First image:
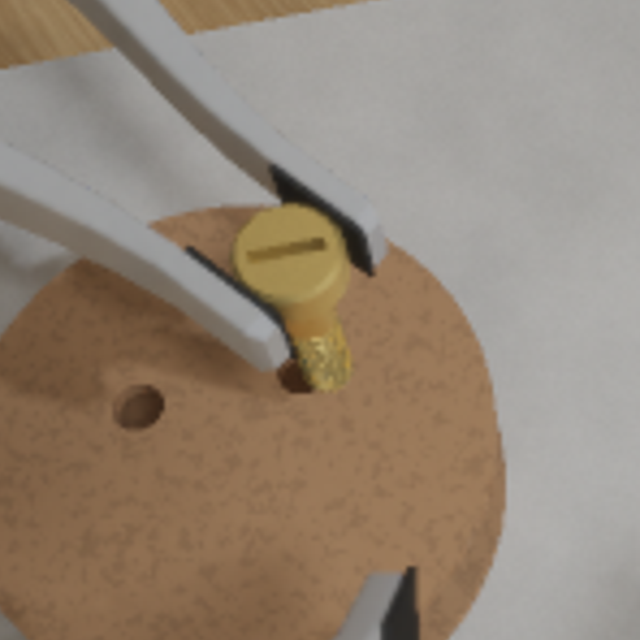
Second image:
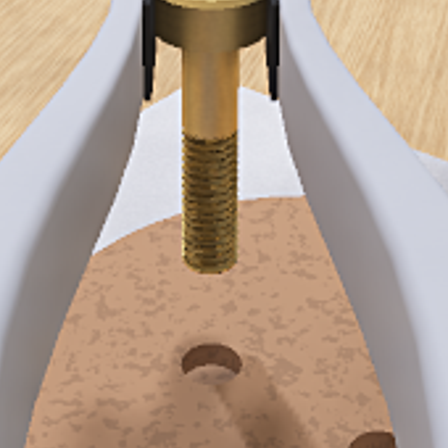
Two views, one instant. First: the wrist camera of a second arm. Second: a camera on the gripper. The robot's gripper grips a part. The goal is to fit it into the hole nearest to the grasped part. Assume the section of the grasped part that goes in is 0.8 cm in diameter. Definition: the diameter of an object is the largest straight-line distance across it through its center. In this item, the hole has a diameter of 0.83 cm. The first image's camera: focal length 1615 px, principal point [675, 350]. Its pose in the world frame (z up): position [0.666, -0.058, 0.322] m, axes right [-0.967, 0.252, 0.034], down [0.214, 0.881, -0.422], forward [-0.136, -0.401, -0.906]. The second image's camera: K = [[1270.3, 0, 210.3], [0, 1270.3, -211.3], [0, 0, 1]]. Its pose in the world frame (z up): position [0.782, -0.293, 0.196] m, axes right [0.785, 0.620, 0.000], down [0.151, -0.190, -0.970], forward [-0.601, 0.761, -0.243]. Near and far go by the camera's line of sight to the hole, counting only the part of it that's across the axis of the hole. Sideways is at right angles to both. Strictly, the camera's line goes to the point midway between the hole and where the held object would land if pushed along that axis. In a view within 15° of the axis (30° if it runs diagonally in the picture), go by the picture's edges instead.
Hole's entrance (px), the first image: [302, 371]
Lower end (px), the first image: [328, 370]
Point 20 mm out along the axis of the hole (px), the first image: [280, 317]
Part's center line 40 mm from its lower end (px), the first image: [287, 253]
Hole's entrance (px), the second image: [211, 363]
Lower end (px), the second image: [209, 259]
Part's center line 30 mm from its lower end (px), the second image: [210, 58]
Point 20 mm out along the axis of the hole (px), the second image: [211, 233]
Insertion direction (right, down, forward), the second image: [0.00, 0.97, 0.24]
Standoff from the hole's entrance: 10.7 mm
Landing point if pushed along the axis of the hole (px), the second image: [209, 326]
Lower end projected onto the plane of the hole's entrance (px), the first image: [339, 397]
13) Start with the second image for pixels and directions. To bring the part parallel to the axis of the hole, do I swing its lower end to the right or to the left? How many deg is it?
0°
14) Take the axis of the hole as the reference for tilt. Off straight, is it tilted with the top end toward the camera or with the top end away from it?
Top away
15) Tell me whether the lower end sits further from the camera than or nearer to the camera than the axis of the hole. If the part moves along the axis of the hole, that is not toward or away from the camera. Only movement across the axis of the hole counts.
Further
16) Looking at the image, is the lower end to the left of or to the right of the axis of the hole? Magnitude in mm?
Left, 0.2 mm
